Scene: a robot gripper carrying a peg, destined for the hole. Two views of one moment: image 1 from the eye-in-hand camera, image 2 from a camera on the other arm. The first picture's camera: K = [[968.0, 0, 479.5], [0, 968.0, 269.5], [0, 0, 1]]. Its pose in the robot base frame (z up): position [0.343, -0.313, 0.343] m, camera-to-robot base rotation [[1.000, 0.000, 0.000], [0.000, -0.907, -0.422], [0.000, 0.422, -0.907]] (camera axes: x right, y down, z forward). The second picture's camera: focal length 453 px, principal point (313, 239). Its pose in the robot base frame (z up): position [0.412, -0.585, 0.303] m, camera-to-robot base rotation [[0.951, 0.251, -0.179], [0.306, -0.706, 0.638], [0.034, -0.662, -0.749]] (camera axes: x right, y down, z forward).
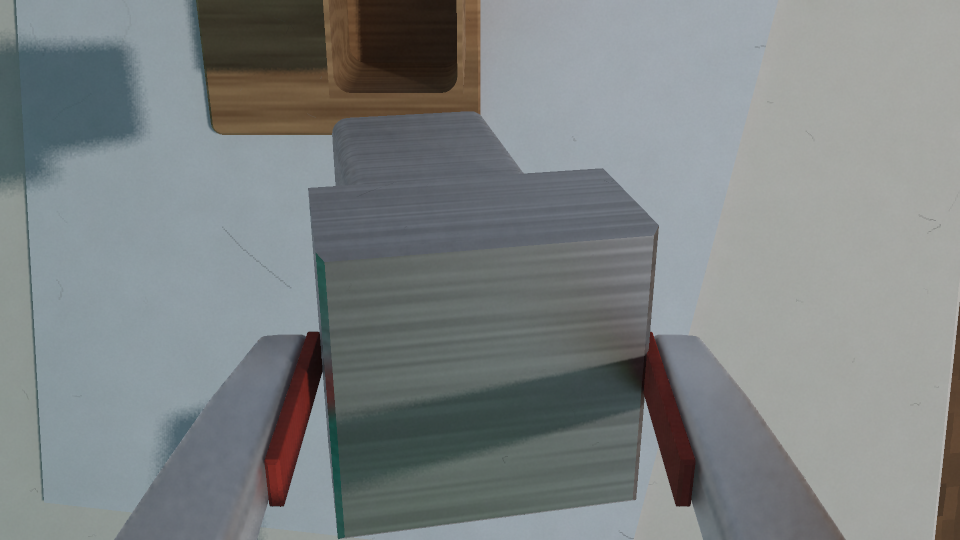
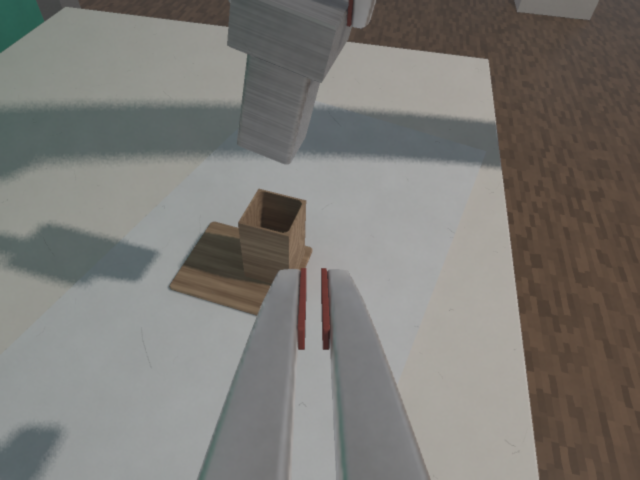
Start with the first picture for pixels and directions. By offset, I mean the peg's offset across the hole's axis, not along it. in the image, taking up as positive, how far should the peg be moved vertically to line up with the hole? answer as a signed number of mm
+18.1 mm
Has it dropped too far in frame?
Yes
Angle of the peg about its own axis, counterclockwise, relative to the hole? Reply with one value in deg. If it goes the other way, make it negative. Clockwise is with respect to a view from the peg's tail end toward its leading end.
0
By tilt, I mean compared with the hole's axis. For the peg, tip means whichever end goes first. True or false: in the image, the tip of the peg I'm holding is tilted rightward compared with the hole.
False
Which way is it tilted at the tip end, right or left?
left
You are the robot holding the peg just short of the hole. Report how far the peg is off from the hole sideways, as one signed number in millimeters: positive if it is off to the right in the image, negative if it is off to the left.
+9.6 mm
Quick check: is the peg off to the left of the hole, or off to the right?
It's off to the right.
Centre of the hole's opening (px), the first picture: (393, 30)
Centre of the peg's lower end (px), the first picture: (411, 187)
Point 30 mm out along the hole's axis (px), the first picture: (384, 54)
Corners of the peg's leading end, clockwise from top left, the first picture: (331, 118), (485, 110), (484, 250), (340, 262)
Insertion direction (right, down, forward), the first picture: [0.00, -0.42, 0.91]
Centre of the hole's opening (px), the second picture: (272, 211)
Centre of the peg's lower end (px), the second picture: (272, 138)
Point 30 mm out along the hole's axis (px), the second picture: (271, 180)
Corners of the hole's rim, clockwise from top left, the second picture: (259, 190), (303, 201), (287, 234), (240, 221)
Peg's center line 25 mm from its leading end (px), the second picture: (279, 102)
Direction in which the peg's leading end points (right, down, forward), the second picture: [-0.22, 0.60, 0.77]
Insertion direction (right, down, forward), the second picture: [-0.03, 0.66, 0.75]
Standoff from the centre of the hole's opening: 79.0 mm
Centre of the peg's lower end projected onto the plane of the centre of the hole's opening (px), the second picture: (276, 231)
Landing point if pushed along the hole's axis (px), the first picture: (428, 93)
